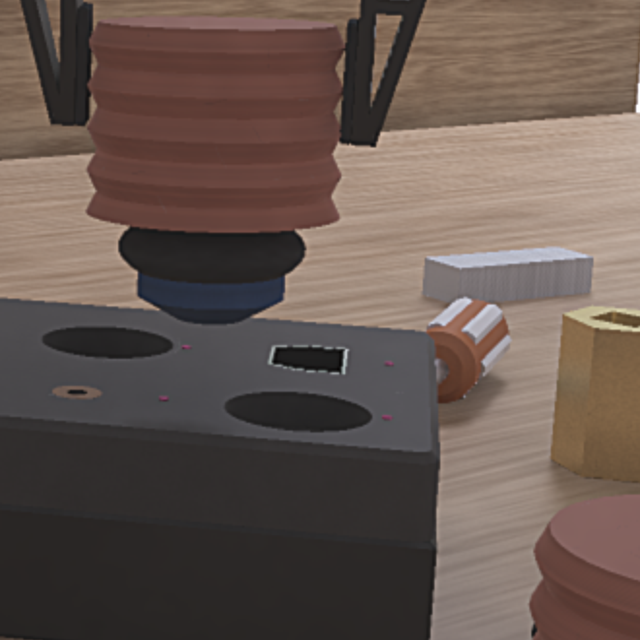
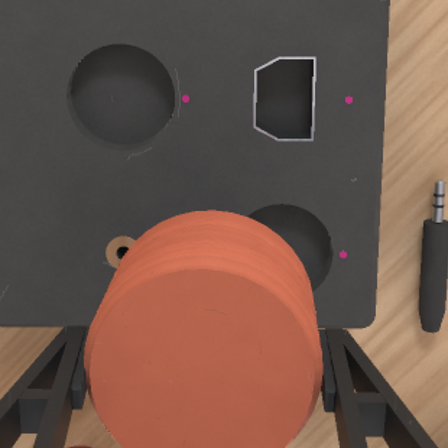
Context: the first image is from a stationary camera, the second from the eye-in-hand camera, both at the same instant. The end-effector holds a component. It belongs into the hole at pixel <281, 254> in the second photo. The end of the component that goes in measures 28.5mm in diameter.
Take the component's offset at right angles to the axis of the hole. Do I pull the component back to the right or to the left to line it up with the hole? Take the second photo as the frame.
right
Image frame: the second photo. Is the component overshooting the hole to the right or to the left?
left
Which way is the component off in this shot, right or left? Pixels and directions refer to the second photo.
It's off to the left.
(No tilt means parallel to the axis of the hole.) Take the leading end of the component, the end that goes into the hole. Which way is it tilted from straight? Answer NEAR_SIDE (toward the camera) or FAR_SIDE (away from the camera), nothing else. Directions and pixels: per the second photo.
FAR_SIDE
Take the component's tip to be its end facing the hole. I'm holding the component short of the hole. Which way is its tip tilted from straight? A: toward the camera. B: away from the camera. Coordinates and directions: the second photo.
B
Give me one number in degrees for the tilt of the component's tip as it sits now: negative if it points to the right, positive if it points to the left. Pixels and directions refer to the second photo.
-2°
